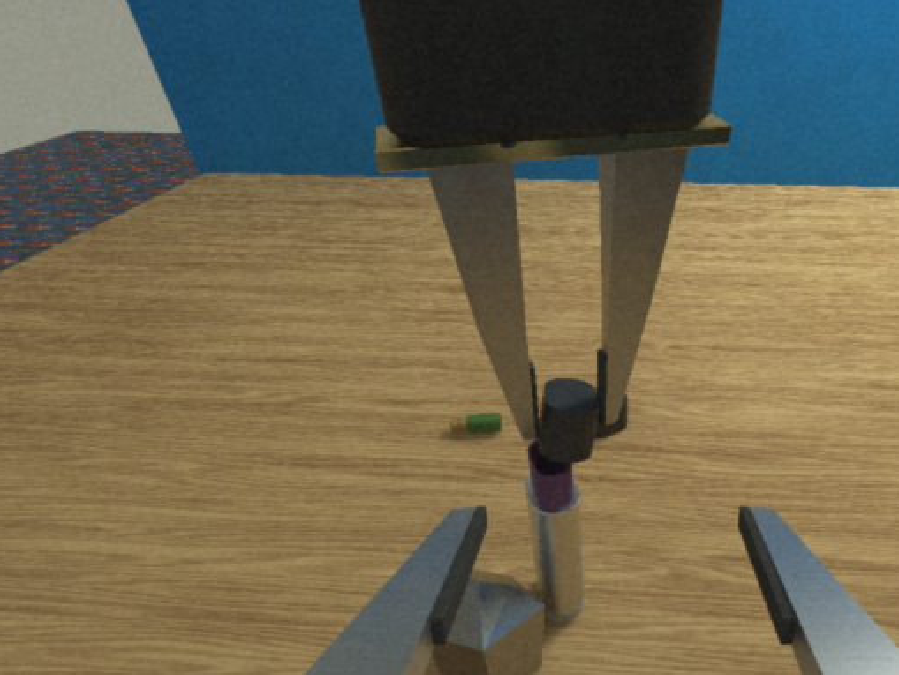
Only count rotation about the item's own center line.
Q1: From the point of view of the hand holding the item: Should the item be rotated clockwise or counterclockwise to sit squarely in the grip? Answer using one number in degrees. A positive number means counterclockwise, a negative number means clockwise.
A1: 10
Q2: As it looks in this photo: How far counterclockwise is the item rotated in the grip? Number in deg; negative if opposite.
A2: -10
